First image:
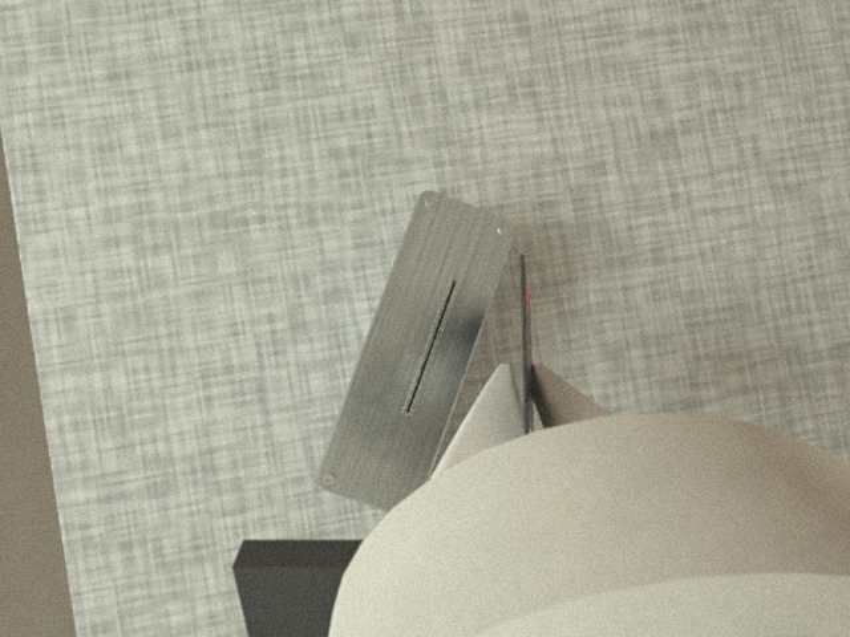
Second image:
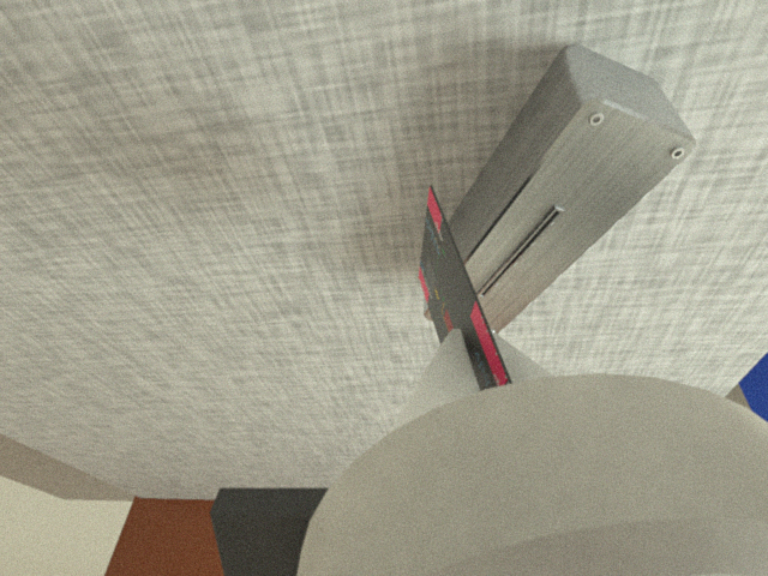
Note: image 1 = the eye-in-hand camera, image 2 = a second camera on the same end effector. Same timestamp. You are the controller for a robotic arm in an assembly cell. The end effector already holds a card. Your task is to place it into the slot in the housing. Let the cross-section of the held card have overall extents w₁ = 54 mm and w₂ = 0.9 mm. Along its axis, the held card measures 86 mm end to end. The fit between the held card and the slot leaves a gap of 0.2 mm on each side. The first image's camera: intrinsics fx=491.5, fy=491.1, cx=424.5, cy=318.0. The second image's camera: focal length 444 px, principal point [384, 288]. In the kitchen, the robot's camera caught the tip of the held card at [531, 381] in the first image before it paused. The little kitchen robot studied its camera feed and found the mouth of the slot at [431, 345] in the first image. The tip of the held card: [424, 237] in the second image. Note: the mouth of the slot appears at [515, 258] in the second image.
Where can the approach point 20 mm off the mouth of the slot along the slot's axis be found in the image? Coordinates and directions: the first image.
[436, 346]

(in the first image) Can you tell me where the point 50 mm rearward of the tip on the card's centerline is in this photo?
[528, 378]

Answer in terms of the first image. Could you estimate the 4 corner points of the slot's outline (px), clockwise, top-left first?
[452, 282], [455, 283], [410, 409], [407, 408]

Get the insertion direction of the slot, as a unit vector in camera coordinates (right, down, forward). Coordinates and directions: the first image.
[-0.06, 0.04, 1.00]

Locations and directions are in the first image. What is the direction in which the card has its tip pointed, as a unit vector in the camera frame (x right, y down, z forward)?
[0.23, 0.14, 0.96]

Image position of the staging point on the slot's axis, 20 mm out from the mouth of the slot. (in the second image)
[522, 297]

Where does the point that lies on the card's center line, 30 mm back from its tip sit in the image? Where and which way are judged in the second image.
[447, 303]

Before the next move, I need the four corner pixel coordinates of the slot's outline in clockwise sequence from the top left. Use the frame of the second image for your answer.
[554, 213], [557, 214], [484, 295], [482, 294]

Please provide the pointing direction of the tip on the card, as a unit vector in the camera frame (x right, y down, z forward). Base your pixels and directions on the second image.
[-0.23, -0.82, 0.53]

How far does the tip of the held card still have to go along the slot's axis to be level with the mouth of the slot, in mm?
4.0 mm

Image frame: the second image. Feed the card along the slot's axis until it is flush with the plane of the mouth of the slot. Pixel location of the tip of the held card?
[424, 230]

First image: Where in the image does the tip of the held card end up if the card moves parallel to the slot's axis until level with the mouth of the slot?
[528, 380]

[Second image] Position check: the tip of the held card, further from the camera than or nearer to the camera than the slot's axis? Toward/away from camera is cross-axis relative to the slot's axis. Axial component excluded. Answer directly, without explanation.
nearer

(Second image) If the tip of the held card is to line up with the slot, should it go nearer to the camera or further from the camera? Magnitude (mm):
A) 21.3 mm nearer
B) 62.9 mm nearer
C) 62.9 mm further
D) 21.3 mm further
D

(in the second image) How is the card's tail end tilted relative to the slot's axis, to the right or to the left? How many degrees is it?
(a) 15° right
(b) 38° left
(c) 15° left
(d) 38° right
a

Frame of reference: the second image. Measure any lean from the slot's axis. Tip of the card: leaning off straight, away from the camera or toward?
Toward

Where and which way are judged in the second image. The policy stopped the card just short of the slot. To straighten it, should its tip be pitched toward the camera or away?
Its tip should be pitched away from the camera.

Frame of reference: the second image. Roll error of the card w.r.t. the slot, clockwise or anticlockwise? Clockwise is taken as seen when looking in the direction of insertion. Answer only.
anticlockwise

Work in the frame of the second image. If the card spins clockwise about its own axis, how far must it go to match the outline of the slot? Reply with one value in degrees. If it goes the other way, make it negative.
20

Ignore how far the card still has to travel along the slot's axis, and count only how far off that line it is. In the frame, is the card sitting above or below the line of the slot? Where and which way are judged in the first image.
Below

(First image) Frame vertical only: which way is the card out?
Toward the bottom

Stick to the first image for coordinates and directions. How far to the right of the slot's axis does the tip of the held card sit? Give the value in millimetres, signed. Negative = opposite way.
38.2
